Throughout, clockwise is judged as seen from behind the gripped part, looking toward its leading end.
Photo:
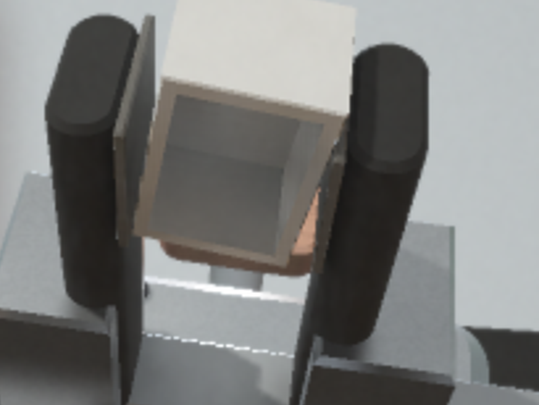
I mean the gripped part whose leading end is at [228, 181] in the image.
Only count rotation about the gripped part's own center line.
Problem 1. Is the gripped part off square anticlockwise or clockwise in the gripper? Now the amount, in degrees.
anticlockwise, 7.6 degrees

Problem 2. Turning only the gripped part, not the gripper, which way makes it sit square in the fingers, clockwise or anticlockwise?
clockwise

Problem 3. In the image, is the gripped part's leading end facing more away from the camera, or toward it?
toward
